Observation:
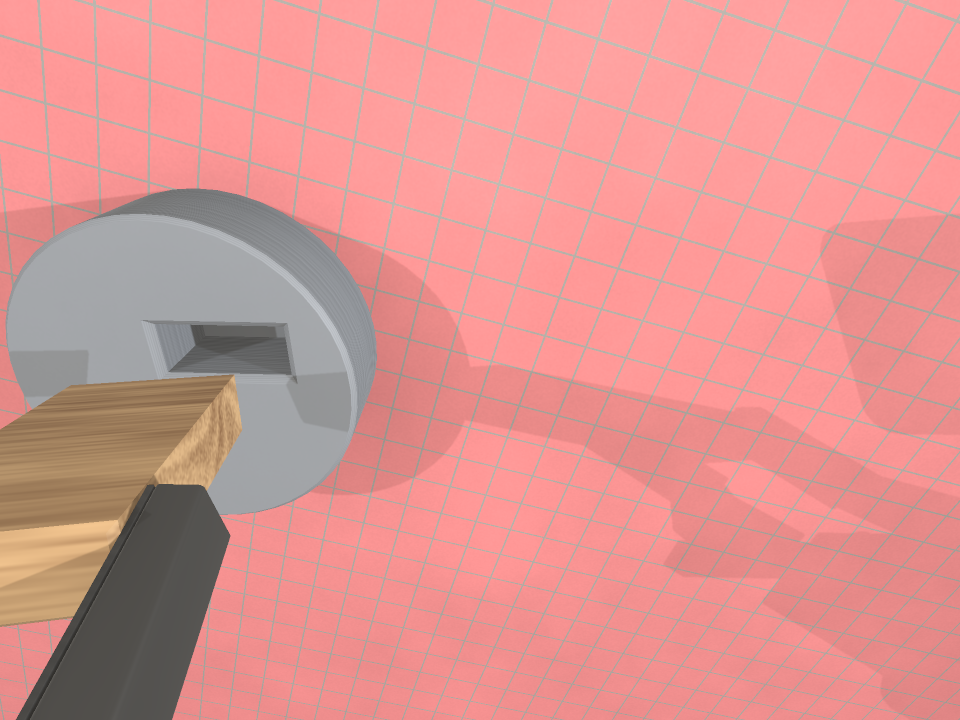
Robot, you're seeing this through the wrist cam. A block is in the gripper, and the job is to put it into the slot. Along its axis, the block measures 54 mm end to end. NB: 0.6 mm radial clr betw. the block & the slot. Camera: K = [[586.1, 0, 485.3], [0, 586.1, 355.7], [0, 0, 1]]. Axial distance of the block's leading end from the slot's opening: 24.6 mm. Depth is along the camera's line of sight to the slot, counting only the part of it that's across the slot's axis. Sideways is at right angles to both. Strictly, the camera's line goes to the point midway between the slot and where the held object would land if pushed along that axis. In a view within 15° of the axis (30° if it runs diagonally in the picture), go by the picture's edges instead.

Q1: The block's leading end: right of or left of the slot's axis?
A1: left
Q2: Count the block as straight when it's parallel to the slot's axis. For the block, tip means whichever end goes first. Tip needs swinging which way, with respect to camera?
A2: Toward the camera.
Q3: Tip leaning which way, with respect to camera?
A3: Away from the camera.
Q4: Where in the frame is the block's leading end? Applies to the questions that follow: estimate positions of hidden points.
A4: (161, 406)
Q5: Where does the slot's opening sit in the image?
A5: (221, 353)
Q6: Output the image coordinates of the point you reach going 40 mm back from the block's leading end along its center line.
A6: (47, 517)
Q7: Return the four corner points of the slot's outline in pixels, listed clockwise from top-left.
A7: (150, 327), (281, 329), (289, 378), (164, 375)
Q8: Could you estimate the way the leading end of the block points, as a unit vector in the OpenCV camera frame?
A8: [-0.17, -0.27, 0.95]
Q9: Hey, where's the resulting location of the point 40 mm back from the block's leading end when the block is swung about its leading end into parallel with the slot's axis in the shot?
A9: (1, 573)
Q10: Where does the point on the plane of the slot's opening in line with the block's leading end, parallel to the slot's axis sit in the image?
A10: (217, 347)
